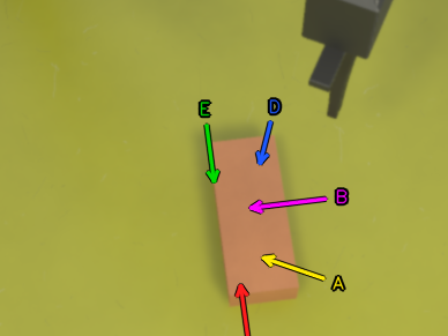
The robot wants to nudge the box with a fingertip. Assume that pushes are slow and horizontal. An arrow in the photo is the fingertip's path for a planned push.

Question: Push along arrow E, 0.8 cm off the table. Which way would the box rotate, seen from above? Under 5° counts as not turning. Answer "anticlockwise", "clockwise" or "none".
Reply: anticlockwise
